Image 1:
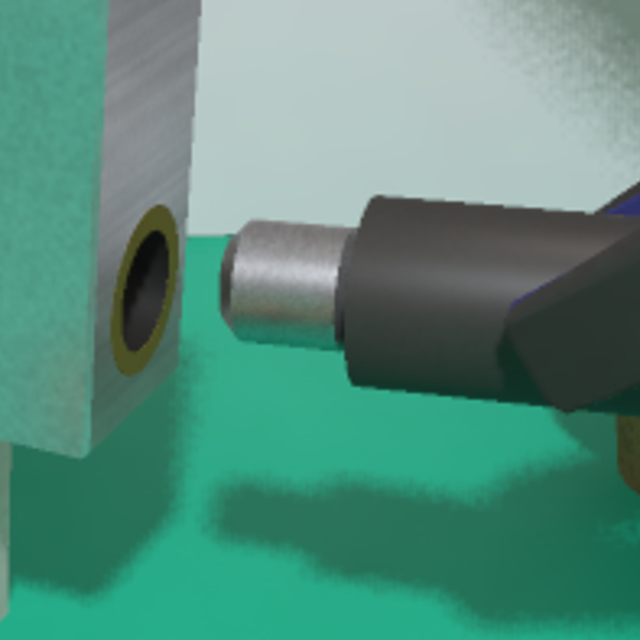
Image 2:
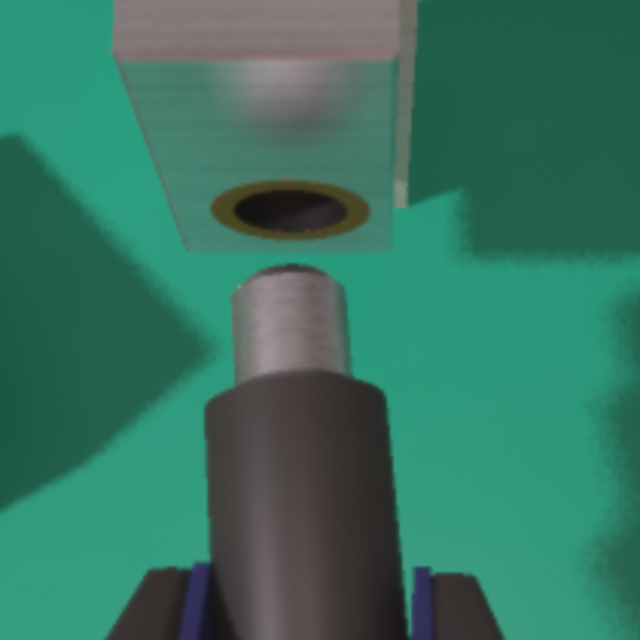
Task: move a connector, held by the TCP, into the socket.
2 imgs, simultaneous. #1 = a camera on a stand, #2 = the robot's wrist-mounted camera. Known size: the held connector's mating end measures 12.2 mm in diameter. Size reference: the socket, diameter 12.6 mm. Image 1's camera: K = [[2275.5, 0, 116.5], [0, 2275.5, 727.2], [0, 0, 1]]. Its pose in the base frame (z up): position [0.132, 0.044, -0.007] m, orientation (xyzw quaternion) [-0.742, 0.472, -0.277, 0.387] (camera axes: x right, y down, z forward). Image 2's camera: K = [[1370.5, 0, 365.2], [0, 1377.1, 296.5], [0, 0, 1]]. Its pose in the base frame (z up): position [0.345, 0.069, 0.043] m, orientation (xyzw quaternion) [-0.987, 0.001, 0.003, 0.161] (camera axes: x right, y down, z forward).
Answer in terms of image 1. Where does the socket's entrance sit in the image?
(145, 291)
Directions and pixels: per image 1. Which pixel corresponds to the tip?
(230, 279)
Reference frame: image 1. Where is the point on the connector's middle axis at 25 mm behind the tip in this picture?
(477, 302)
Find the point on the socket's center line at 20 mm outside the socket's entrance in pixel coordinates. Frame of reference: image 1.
(329, 330)
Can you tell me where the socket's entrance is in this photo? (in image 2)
(290, 211)
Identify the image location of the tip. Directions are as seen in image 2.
(287, 280)
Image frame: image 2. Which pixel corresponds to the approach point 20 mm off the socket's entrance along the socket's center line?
(287, 388)
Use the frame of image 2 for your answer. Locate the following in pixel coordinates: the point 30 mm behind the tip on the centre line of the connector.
(306, 563)
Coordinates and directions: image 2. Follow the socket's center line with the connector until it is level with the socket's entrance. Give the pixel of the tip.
(288, 200)
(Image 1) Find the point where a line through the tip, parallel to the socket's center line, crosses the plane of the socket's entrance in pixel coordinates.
(146, 261)
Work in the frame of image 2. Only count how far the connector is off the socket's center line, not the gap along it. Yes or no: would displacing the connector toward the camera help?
No
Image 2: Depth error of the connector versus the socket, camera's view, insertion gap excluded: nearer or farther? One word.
nearer
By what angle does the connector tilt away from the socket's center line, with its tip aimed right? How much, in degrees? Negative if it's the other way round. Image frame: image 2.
-4
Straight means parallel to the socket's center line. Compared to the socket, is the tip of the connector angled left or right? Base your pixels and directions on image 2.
Left.
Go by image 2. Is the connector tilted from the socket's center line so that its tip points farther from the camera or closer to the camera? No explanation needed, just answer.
farther
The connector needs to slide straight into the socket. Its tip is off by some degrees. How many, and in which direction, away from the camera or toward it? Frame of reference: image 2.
5 degrees, away from the camera.
